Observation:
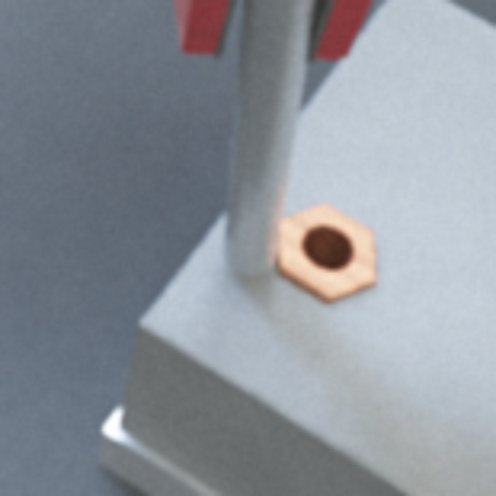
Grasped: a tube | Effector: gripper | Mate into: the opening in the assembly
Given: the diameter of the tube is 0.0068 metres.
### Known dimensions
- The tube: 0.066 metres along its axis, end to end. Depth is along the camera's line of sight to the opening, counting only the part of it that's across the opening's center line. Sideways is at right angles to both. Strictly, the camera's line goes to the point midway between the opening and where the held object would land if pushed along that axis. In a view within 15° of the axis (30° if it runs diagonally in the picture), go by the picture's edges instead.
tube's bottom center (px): x=249, y=251
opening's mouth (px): x=328, y=247
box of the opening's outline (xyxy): [300, 224, 355, 271]
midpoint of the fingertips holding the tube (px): x=258, y=36
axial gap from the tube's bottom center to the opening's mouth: 0.5 mm
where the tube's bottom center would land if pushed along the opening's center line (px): x=249, y=254
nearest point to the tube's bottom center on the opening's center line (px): x=328, y=245
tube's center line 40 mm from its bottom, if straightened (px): x=317, y=27
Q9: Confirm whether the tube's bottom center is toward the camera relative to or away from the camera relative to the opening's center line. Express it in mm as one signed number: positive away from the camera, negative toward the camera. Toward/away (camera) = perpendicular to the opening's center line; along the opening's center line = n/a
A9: -5.2
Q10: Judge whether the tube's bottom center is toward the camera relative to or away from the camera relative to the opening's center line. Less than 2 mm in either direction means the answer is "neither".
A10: toward
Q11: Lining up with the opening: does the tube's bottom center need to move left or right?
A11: right
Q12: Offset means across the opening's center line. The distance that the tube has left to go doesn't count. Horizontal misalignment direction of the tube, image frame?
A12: left
